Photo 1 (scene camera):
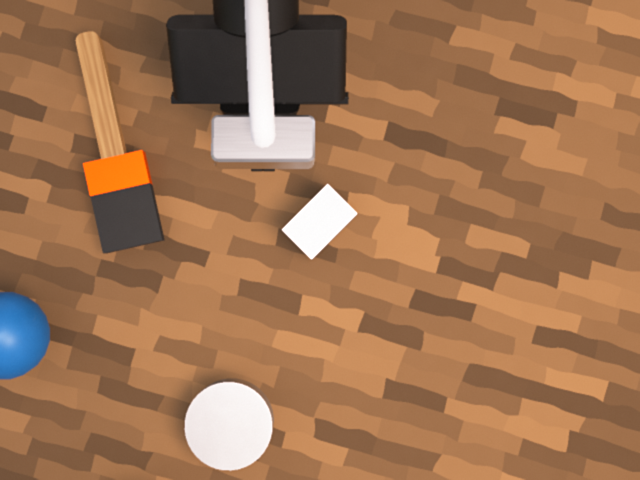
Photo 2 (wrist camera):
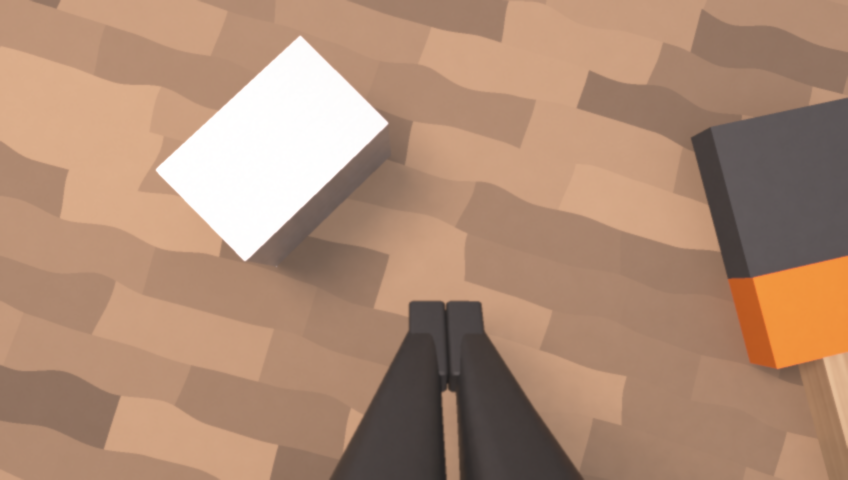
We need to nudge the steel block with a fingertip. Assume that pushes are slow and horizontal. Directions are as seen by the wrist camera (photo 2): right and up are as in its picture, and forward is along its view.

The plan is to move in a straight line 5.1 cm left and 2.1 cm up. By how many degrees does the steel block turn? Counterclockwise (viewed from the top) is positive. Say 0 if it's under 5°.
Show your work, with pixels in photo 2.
The push goes from (444, 310) to (242, 225).
In photo 2, it goes mostly left.
The center of mass is at (287, 161). Projected to the push's height, it's at (277, 151).
The push's line passes below the center of mass.
Pushing left, below the center of mass, turns it clockwise.
Answer: -25

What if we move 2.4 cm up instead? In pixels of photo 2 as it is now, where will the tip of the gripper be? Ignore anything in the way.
(444, 212)

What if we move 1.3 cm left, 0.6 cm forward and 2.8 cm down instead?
(394, 414)
